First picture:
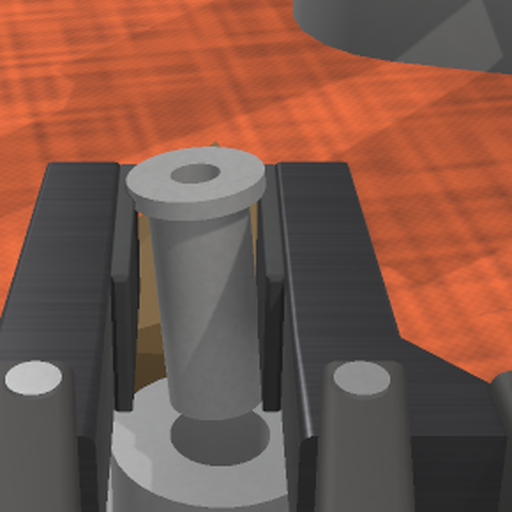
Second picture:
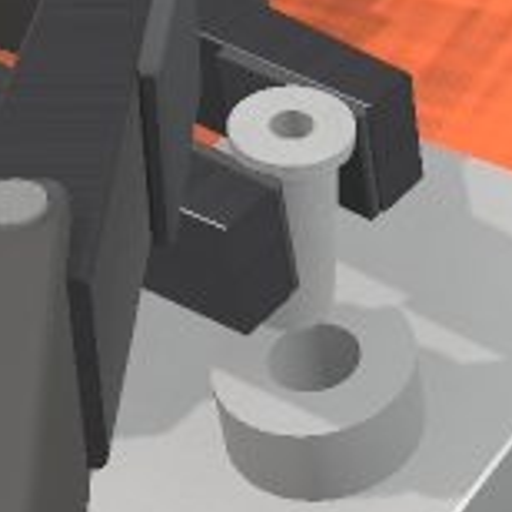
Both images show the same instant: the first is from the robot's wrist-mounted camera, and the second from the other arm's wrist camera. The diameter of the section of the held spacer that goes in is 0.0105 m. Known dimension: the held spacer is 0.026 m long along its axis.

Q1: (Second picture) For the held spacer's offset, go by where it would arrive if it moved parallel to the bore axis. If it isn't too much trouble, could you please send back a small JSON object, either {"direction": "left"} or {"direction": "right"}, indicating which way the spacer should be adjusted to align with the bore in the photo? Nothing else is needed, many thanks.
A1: {"direction": "right"}

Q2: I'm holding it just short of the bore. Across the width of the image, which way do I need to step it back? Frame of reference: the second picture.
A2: To the right.

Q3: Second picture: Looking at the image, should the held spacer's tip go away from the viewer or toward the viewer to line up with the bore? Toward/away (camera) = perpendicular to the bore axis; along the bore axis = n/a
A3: toward

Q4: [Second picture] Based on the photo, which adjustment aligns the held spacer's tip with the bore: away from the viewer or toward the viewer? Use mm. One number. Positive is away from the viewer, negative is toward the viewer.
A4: -2.3

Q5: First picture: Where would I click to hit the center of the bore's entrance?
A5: (220, 434)

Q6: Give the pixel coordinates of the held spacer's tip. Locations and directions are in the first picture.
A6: (217, 394)

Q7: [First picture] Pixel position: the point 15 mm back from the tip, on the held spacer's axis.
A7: (205, 272)

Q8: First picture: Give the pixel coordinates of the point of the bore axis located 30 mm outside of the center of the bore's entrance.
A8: (222, 204)

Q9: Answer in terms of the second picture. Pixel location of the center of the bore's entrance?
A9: (313, 356)

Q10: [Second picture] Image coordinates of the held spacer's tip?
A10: (290, 299)

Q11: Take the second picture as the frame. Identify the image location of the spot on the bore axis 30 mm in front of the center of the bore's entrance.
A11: (279, 164)

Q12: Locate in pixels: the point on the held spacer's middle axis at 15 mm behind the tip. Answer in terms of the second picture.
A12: (291, 202)

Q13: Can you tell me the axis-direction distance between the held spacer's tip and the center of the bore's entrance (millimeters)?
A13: 7.6 mm

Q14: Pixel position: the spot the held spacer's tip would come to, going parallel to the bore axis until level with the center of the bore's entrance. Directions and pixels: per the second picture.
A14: (298, 345)

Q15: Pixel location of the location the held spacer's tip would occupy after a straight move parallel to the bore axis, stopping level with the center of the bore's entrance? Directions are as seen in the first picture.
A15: (216, 449)

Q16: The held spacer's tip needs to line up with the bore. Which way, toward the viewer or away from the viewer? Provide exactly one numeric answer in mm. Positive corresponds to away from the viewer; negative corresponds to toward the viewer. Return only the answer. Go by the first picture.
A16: 2.7
